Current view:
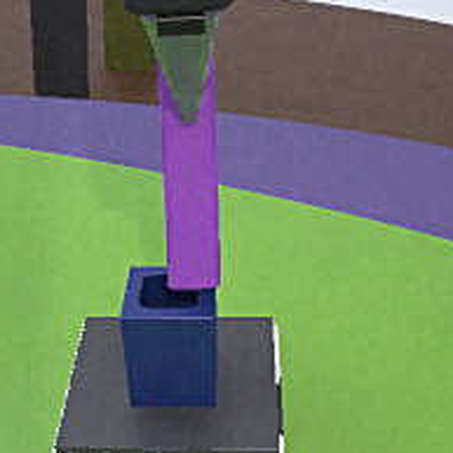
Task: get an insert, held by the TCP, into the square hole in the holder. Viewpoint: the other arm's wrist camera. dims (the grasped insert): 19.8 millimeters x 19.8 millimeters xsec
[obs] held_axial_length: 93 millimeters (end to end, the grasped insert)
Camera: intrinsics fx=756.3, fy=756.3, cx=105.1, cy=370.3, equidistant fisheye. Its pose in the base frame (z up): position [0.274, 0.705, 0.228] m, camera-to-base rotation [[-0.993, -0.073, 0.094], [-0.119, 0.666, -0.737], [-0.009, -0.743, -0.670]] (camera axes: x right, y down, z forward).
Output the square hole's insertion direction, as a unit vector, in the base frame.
[-0.10, 0.00, -0.99]

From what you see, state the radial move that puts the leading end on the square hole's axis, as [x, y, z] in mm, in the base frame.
[9.6, 0.1, -1.0]

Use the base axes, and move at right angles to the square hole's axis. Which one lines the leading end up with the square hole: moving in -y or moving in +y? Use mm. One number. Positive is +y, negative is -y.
0.1

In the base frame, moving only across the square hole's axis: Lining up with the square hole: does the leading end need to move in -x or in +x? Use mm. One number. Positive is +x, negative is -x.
9.6

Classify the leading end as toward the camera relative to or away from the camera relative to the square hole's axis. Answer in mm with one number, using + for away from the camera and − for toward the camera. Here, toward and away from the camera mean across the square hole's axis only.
-0.6

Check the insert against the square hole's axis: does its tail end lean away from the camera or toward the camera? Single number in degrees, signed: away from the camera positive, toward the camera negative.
20

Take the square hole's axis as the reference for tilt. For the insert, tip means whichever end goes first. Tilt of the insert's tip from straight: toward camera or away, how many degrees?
Toward, 20°
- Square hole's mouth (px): (169, 290)
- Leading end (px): (194, 283)
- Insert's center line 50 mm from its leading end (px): (189, 152)
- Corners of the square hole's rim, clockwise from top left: (143, 274), (199, 273), (197, 308), (137, 308)
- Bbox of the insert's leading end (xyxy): [171, 276, 218, 290]
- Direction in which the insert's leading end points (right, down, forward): [0.06, 0.93, 0.37]
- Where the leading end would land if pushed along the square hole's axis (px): (194, 290)
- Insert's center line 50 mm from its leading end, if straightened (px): (188, 165)
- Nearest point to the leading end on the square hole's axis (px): (169, 283)
